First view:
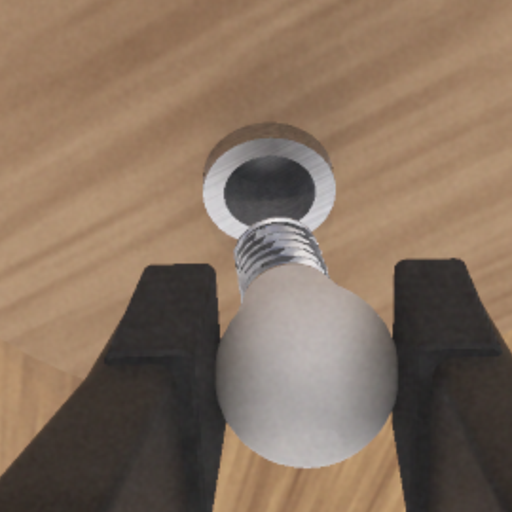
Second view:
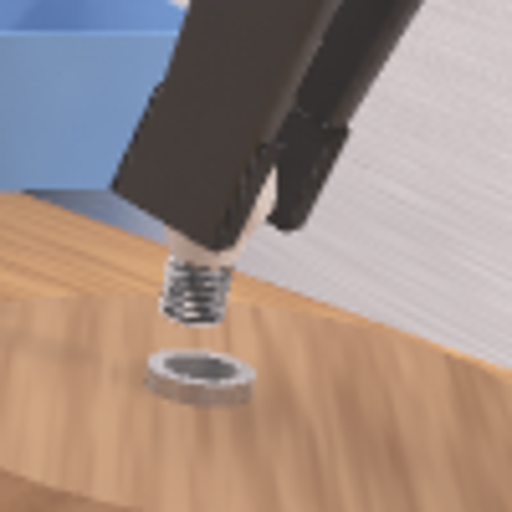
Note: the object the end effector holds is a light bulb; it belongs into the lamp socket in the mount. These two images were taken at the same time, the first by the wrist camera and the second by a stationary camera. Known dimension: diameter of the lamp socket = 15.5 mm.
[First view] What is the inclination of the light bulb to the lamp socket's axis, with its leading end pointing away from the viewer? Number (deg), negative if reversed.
5.8

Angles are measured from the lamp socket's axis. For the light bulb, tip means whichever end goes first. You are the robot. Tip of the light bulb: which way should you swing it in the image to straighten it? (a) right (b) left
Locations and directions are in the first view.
a

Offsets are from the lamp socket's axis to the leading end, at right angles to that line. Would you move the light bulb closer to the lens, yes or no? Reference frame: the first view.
Yes

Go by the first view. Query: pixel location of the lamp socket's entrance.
(270, 194)

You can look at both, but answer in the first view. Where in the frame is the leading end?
(275, 251)

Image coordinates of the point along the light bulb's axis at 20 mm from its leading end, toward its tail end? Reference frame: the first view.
(295, 328)

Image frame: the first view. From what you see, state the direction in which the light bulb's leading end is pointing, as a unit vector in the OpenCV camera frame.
[-0.20, -0.55, 0.81]

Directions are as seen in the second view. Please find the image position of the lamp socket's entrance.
(201, 367)

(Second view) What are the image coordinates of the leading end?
(191, 314)

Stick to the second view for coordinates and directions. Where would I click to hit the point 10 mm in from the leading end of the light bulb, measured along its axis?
(199, 270)

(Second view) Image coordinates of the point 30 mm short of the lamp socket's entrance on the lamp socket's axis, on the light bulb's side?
(218, 228)

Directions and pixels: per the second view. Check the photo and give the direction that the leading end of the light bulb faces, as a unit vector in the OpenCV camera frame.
[-0.12, 0.90, 0.41]

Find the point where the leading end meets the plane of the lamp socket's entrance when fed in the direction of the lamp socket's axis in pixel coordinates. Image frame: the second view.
(185, 363)

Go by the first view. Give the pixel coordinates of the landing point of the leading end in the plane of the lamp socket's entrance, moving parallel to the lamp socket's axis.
(272, 211)
